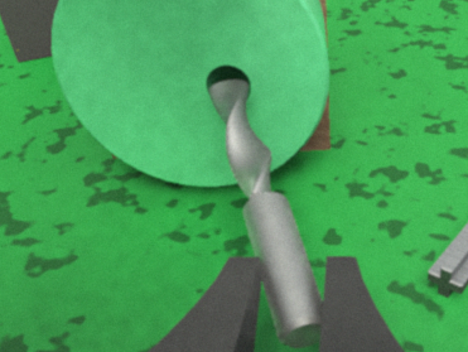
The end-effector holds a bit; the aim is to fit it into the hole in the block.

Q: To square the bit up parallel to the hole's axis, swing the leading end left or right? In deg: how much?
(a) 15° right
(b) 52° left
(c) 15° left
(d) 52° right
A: a
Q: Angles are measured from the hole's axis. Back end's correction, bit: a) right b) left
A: b
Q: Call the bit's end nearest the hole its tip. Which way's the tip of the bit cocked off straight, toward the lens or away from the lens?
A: Toward
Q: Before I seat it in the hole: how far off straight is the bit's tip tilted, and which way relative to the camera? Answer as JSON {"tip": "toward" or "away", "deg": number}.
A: {"tip": "toward", "deg": 6}
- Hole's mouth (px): (228,86)
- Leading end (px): (228,87)
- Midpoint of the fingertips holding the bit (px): (293,266)
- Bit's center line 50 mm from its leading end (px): (270,223)
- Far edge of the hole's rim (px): (226,106)
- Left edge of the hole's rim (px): (206,81)
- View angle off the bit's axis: 37°
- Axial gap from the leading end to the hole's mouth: 1.4 mm
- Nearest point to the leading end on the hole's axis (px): (228,88)
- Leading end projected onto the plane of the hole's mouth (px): (228,85)
